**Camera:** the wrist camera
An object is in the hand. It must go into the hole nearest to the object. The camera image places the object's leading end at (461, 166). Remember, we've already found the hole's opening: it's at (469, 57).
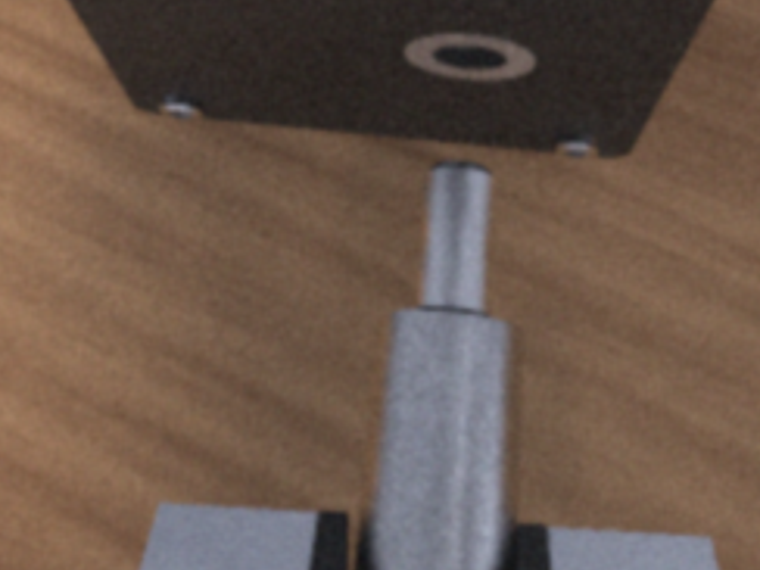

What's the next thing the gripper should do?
It's lined up and straight, so push it straight in.
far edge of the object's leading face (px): (461, 173)
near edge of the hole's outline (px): (470, 44)
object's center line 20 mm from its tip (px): (441, 471)
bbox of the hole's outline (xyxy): [431, 43, 507, 70]
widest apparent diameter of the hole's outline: 76 px
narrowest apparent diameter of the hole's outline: 25 px
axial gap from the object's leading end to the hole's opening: 8.6 mm
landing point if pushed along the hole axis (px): (469, 57)
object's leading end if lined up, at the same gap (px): (462, 166)
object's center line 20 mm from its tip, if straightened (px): (441, 471)
